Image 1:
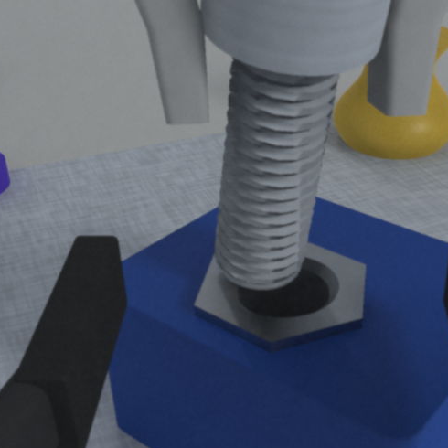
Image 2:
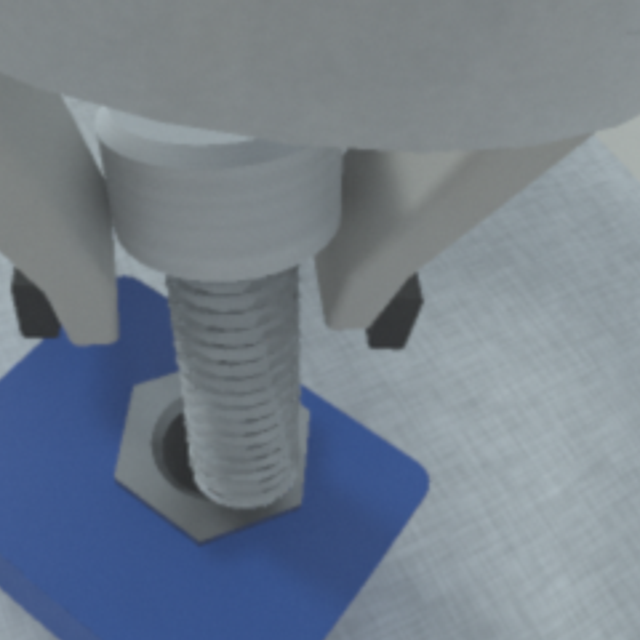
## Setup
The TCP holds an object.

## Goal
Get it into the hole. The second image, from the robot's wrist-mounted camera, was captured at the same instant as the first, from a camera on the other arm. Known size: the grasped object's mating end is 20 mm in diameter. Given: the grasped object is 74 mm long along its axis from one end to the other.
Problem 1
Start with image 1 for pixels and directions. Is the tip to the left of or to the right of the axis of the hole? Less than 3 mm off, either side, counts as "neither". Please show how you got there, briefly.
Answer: Tip at (258, 259), hole at (283, 284)
Gap along the axis ≈ 2.3 mm
Pushed straight in, it lands at (258, 268)
Its miss has a component of 24.9 px to the left
Scale that way ≈ 4.53 px/mm
Offset = 24.9 / 4.53 = 5.5 mm
Answer: Left
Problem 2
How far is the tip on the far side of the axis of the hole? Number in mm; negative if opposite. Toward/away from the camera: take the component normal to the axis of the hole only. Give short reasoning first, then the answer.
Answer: Image 1: tip at (258, 259), hole at (283, 284)
Image 2: tip at (245, 467), hole at (214, 443)
Let g be the gap along the axis, d the offset away from image 1's camera, and s the offset to the right in image 1
s ≈ -5.5 mm
In image 1 it looks 5.4 mm out along the axis: 0.82 g + 0.57 d + 0.01 s = 5.4
In image 2 it looks -3.8 mm out along the axis: 0.48 g - 0.87 d - 0.11 s = -3.8
Solving: g = 2.3 mm, d = 6.3 mm
Answer: 6.3
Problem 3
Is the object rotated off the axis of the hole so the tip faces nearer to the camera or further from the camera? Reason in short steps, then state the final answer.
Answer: If it were straight, the object would be seen about 57° from end-on
It's seen about 46° from end-on
Its top leans 57 - 46 = 11° nearer to the camera, so its tip points further from the camera
Answer: Further
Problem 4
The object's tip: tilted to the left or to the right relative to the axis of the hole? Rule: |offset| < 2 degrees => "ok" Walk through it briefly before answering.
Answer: Tip at (258, 259)
50 mm back along its center line: (286, 58)
If it were straight, that would be at (253, 33)
The difference has a component of 32.9 px to the right
At about 5.52 px/mm, that's 32.9 / 5.52 = 6.0 mm
Its top leans asin(6.0 / 50) = 7° that way, so its tip points to the left
Answer: Left
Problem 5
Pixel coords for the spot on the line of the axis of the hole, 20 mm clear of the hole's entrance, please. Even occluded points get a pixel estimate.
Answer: (283, 202)
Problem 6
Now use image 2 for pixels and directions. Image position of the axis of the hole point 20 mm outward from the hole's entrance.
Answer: (221, 387)
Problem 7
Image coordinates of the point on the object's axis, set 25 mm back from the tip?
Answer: (239, 371)
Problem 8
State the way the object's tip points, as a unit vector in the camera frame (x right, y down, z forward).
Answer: [0.14, 0.70, 0.70]
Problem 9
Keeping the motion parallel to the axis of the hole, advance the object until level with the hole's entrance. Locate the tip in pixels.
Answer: (244, 473)
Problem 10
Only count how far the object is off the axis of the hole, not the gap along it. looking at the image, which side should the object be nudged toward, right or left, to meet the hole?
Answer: left
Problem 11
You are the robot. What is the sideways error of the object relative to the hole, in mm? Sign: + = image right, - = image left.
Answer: +6.5 mm
